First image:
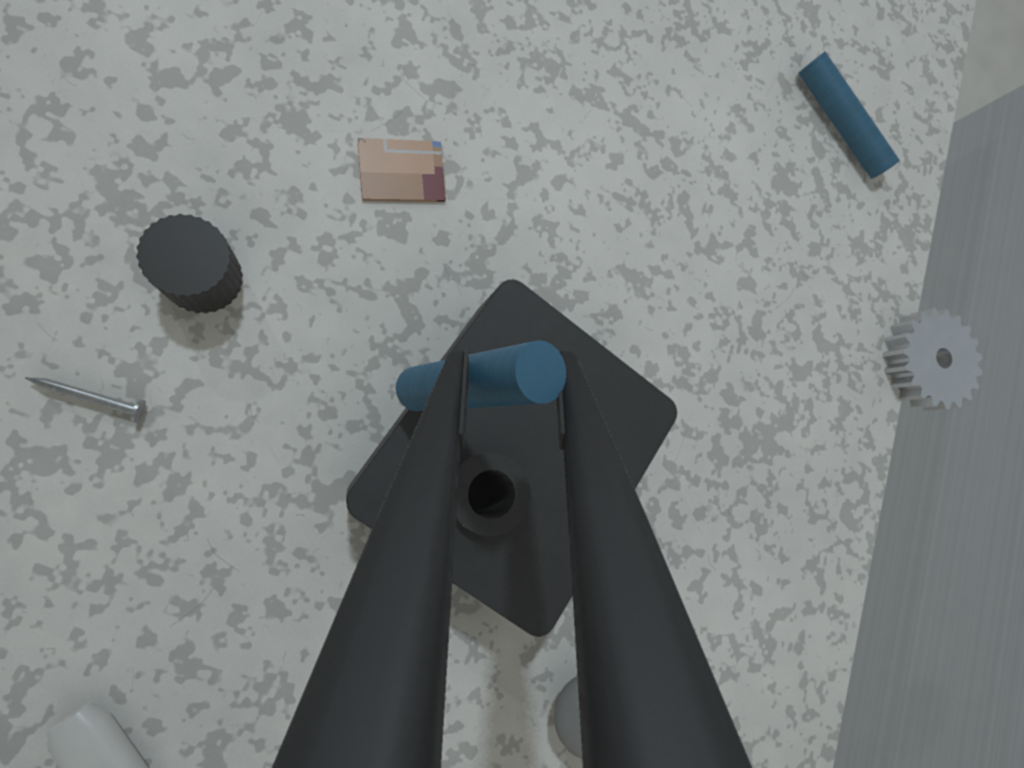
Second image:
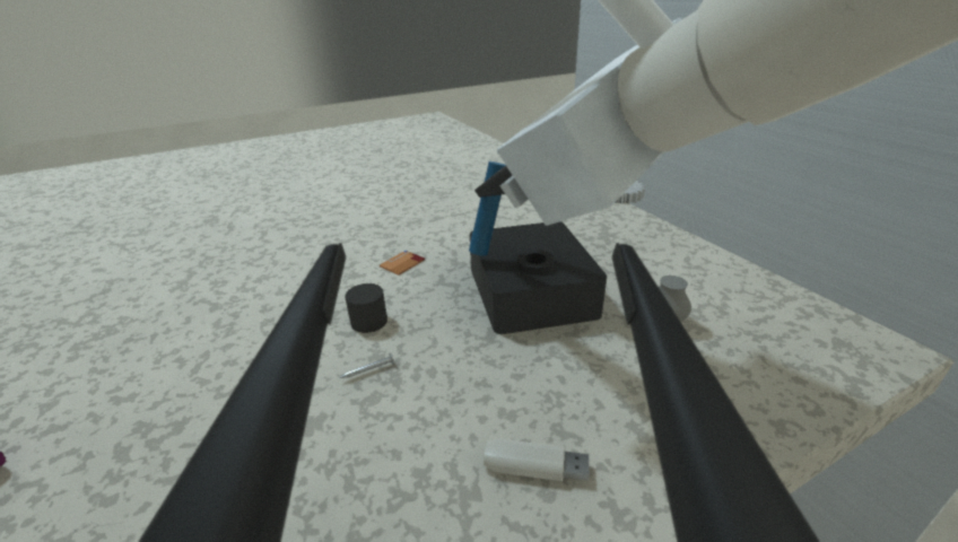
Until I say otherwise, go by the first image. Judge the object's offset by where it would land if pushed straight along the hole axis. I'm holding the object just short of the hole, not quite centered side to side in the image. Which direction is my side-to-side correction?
Rightward.
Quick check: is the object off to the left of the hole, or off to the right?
It's off to the left.
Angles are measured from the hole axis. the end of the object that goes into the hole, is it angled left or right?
left
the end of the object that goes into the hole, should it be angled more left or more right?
right
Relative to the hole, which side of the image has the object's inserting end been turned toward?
Left
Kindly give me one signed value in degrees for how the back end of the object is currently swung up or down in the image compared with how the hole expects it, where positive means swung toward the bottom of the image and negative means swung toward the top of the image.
+2°
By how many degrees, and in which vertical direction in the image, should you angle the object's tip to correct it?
2° down
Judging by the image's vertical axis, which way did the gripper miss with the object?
Up
